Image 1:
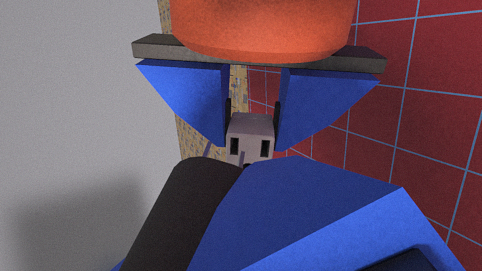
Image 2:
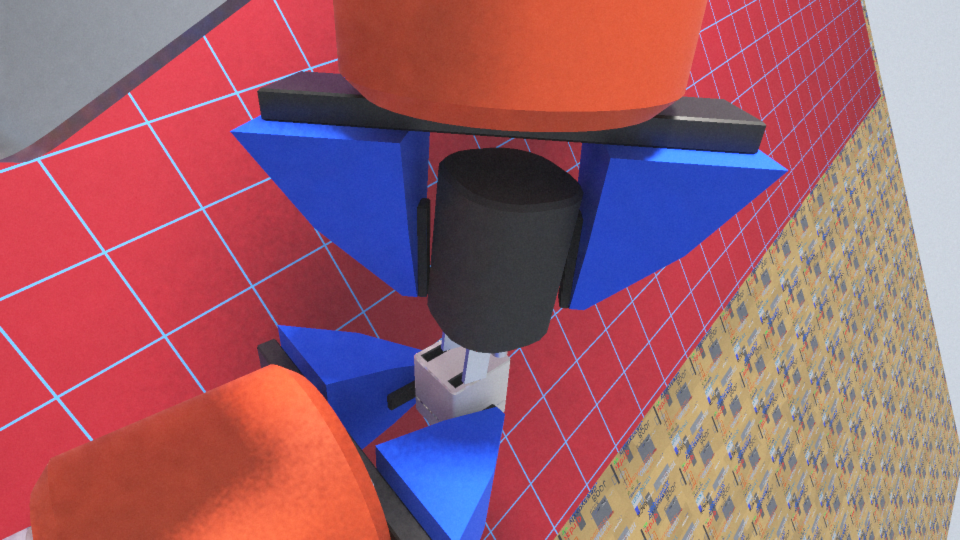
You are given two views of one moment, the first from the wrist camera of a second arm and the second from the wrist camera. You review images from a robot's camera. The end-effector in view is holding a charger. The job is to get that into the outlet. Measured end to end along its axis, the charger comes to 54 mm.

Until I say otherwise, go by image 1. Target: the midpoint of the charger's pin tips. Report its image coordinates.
[221, 162]

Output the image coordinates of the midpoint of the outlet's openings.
[248, 158]

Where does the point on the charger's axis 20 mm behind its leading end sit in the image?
[211, 200]

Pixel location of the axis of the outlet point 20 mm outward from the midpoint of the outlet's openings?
[246, 188]

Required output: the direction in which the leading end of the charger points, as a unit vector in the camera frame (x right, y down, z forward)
[0.11, -0.52, 0.85]

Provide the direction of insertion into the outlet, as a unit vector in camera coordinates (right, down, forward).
[0.07, -0.46, 0.89]

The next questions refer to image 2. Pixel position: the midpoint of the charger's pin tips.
[479, 358]

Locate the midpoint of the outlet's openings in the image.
[462, 356]

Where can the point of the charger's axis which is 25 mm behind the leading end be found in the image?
[492, 283]

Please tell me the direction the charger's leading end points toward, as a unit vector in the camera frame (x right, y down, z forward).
[-0.12, 0.82, 0.56]

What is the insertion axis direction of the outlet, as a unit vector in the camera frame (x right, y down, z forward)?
[-0.05, 0.81, 0.58]

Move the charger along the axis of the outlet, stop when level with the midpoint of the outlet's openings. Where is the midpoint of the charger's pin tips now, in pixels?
[478, 381]

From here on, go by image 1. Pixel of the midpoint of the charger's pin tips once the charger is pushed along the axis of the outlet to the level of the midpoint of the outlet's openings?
[224, 150]

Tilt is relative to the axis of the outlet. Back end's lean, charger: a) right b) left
b

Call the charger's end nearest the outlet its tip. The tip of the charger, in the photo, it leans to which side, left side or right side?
right

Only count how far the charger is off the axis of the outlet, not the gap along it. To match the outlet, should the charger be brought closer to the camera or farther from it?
Farther

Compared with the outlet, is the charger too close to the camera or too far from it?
Too close

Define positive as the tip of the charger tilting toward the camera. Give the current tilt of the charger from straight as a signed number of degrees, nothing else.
4

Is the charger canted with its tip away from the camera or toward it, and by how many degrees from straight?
Tip toward the camera, 4°

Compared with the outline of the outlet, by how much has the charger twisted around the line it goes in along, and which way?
Clockwise, 13°.

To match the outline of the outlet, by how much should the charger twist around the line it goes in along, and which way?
Anticlockwise, 13°.
